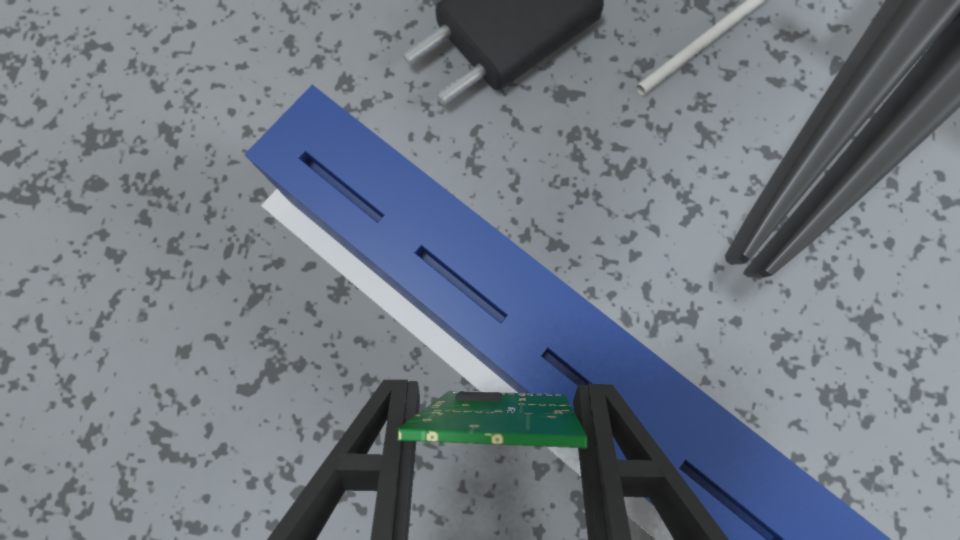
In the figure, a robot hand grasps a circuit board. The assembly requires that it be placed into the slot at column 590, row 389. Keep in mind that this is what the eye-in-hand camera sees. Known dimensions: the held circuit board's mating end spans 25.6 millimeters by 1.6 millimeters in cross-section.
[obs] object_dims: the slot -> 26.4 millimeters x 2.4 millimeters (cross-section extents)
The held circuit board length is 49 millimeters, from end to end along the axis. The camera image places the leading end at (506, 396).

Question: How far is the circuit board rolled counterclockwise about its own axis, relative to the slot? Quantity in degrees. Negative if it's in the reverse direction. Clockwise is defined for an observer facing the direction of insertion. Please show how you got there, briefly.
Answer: Across its leading end, its midline runs from (449, 394) to (565, 397)
Matched to the slot, that would run from (461, 358) to (552, 434)
So it's rolled about 38° counterclockwise
Answer: 38

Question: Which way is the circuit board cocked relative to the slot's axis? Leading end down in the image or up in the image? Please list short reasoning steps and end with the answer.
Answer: Leading end at (506, 396)
30 mm back along its center line: (498, 417)
If it were straight, that would be at (514, 395)
The difference has a component of 21.9 px down in the image
At about 6.09 px/mm, that's 21.9 / 6.09 = 3.6 mm
Its back end leans asin(3.6 / 30) = 7° that way, so its leading end points up in the image
Answer: up

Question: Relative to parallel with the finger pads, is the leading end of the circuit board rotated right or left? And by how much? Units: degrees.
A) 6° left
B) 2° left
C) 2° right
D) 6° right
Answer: D

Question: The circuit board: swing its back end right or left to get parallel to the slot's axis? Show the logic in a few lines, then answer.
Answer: Leading end at (506, 396)
30 mm back along its center line: (498, 417)
If it were straight, that would be at (514, 395)
The difference has a component of 16.5 px left
At about 5.94 px/mm, that's 16.5 / 5.94 = 2.8 mm
Its back end leans asin(2.8 / 30) = 5° that way, so its leading end points right
Answer: right

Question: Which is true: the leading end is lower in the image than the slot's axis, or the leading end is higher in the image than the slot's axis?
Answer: lower

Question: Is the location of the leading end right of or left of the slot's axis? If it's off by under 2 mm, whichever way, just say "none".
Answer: left

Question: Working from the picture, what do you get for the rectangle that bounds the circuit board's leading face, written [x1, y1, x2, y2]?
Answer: [448, 390, 565, 401]

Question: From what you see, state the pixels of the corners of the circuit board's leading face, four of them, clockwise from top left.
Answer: (449, 390), (565, 394), (565, 401), (448, 397)

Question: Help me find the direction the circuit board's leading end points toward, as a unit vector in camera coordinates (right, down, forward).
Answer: [0.11, 0.09, 0.99]

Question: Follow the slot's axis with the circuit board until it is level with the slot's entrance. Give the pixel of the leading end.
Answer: (505, 396)
